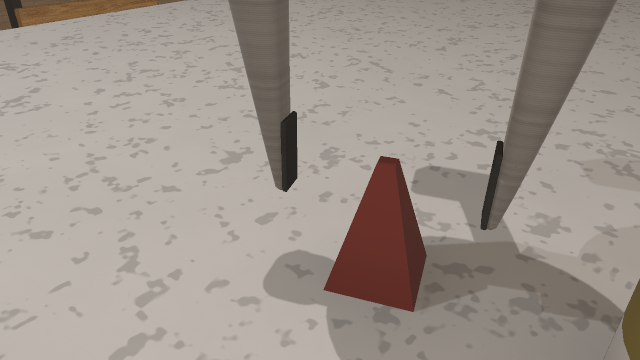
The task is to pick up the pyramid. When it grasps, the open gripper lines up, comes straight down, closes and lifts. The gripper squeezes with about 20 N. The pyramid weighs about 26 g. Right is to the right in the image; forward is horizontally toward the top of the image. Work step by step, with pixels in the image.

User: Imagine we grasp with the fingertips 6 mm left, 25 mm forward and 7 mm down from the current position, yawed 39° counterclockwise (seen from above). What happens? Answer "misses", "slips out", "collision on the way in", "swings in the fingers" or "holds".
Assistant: Open fingertips: [278, 199] and [433, 172]
Their height above the table: 28 mm
Way in: clear.
Between the pads: nothing. They close 5 mm to the side of it.
Answer: misses
